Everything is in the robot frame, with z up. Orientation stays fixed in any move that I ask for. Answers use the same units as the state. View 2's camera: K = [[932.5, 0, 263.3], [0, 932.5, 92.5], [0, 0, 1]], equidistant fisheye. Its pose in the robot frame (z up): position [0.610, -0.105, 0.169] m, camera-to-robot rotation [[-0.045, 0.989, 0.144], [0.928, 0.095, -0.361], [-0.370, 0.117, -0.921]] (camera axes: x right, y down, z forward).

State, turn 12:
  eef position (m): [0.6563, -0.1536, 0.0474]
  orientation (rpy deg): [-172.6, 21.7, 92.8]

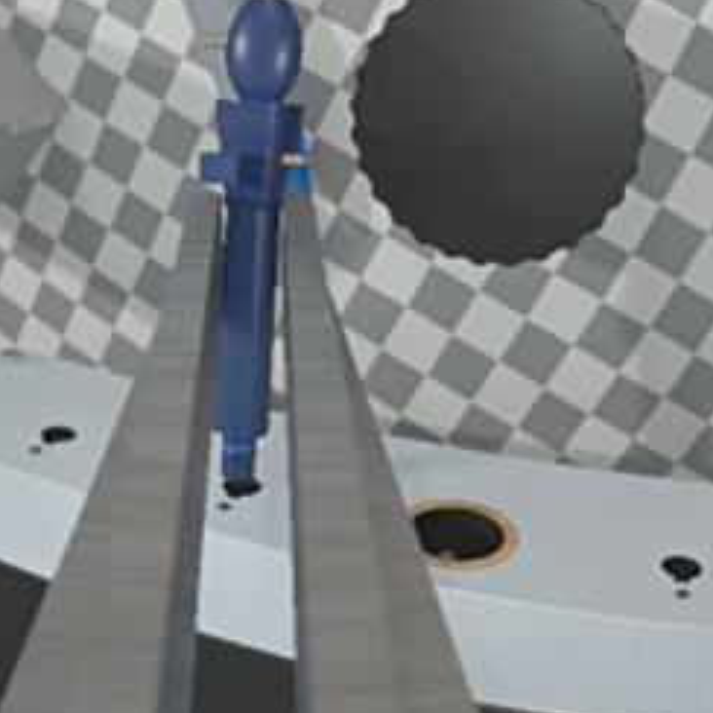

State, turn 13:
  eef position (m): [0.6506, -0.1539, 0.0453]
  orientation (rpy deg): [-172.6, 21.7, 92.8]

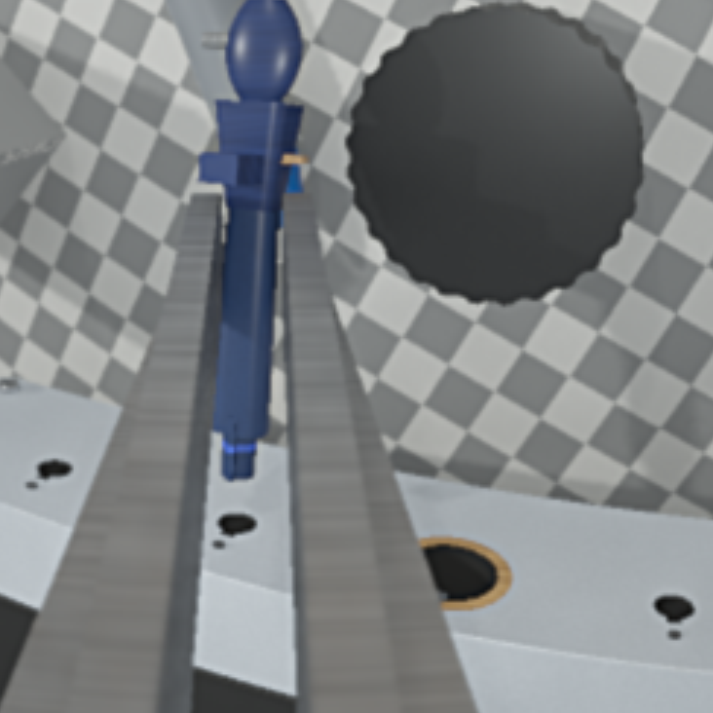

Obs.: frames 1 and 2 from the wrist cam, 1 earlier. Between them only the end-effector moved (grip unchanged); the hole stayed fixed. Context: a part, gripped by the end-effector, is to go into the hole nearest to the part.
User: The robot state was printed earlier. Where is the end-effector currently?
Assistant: [0.6506, -0.1539, 0.0453]
